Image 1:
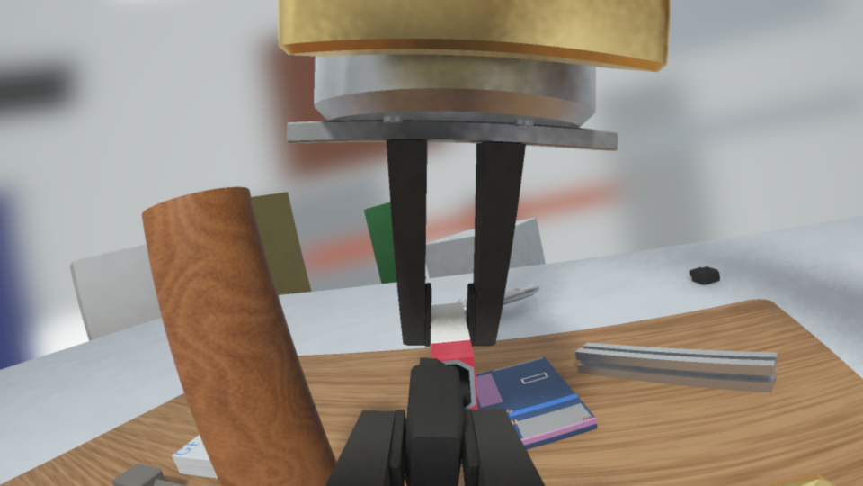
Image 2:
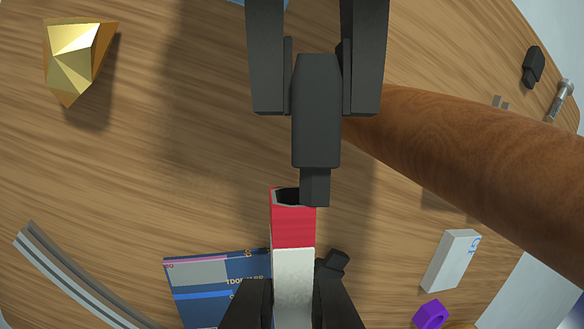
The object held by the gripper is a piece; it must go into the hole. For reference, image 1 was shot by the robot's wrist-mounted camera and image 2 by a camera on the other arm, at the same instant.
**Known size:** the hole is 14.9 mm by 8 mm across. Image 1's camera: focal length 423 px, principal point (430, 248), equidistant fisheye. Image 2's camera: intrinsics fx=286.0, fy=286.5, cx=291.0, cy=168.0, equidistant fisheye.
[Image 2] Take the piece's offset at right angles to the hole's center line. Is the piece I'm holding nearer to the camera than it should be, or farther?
It's nearer than it should be.
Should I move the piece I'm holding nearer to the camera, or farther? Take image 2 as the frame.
I should move it farther.
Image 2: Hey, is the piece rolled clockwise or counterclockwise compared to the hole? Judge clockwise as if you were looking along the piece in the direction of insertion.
clockwise
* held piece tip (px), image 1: (432, 381)
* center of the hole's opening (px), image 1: (455, 388)
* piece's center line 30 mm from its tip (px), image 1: (433, 450)
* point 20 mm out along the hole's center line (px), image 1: (460, 431)
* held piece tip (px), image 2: (313, 197)
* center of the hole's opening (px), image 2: (290, 195)
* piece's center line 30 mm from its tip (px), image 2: (315, 83)
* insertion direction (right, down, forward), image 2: [0.00, 0.97, 0.23]
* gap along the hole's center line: 0.2 mm
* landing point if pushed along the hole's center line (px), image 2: (312, 198)
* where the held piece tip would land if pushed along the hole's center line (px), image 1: (432, 381)
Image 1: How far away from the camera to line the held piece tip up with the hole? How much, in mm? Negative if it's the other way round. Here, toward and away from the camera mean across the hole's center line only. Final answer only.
2.6
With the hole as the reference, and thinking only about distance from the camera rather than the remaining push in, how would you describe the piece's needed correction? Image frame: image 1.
Further from the camera
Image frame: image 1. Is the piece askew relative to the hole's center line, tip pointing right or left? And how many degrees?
0°
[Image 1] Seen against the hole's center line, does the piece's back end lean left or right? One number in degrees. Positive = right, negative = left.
0
